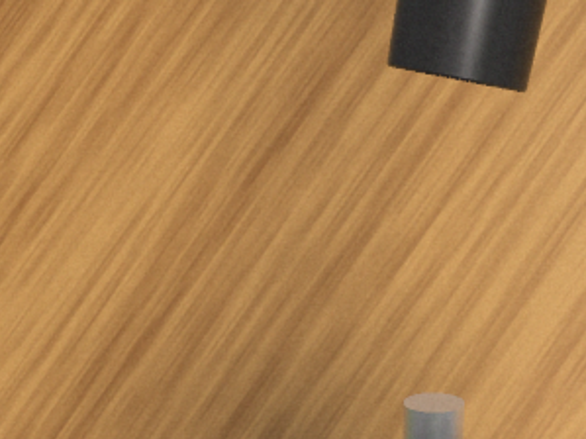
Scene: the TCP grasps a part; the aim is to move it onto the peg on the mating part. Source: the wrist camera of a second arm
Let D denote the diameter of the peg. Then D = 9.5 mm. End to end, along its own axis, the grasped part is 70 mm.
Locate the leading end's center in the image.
[456, 79]

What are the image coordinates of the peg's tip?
[433, 402]

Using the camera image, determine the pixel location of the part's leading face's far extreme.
[455, 79]

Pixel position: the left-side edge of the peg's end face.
[403, 401]

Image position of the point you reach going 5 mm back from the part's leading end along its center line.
[464, 38]

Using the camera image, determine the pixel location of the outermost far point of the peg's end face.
[434, 392]

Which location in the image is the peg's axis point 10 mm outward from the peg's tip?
[434, 338]

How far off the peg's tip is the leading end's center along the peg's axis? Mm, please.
45 mm

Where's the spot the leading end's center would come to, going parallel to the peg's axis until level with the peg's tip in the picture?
[448, 397]

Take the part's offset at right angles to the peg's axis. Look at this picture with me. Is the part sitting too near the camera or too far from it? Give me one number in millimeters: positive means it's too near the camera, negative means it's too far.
-2 mm

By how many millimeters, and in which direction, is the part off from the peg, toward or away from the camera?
2 mm away from the camera

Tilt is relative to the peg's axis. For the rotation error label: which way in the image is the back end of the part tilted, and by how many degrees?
Right, 10.4°

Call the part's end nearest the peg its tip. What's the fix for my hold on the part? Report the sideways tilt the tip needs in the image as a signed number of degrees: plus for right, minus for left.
10.4°

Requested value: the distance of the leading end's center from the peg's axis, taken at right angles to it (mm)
3 mm
